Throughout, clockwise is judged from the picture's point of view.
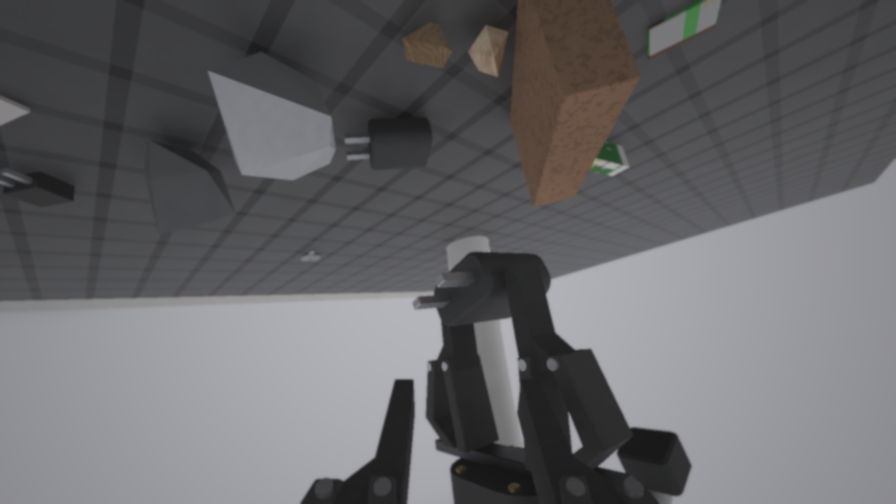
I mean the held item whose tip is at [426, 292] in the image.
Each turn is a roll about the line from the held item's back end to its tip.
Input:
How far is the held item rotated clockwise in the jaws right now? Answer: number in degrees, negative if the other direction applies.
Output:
-18
